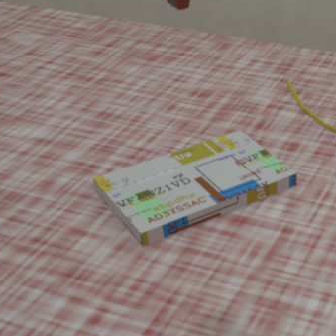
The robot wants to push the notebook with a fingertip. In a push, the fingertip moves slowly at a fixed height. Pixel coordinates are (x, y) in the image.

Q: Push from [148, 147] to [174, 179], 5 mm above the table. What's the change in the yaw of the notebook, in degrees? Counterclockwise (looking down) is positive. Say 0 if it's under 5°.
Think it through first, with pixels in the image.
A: In the image, it goes mostly down.
The center of mass is at [196, 182].
The push's line passes left of the center of mass.
Pushing down, left of the center of mass, turns it counterclockwise.
Answer: 12
